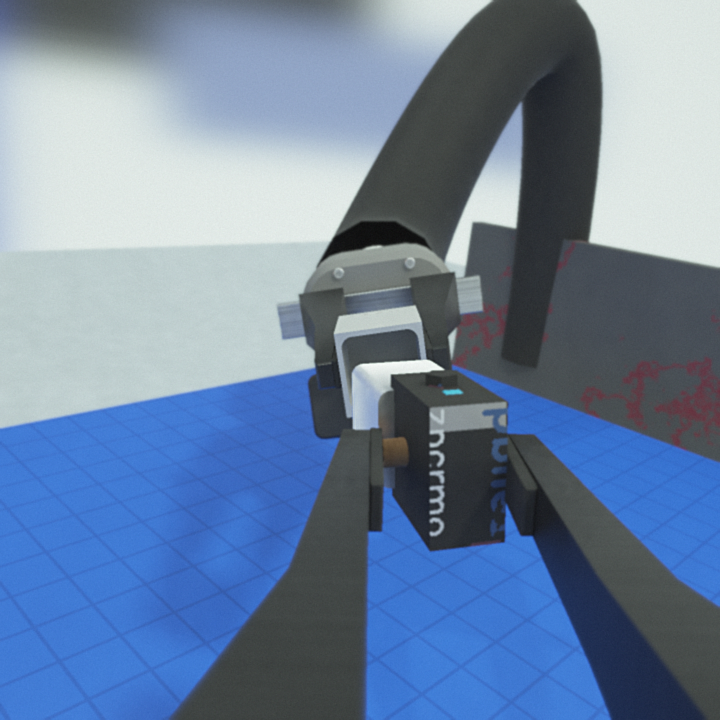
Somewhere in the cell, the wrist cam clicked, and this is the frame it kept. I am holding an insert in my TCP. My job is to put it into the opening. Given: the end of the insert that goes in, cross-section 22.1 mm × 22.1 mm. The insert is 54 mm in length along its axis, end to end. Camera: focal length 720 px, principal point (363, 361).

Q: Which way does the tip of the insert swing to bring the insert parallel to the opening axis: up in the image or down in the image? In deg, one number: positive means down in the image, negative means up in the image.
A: -1
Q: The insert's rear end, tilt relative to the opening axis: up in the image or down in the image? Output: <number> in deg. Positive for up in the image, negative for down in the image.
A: 1
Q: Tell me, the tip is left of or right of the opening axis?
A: right
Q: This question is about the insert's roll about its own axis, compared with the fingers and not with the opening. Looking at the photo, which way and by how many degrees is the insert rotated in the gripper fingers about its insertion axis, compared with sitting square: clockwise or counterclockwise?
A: counterclockwise, 3°
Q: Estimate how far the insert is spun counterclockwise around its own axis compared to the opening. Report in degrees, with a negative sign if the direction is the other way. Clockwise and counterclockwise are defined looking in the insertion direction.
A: -7
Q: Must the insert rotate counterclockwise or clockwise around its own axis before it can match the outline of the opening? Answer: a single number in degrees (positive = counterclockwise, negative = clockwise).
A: 7
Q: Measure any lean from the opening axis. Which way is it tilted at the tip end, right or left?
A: left
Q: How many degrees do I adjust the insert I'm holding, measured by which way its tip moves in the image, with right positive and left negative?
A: 13°
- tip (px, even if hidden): (393, 403)
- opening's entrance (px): (383, 370)
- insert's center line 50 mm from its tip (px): (461, 470)
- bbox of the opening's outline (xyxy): [339, 327, 426, 412]
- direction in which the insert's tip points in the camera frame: [-0.21, -0.20, 0.96]
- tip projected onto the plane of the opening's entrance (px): (390, 372)
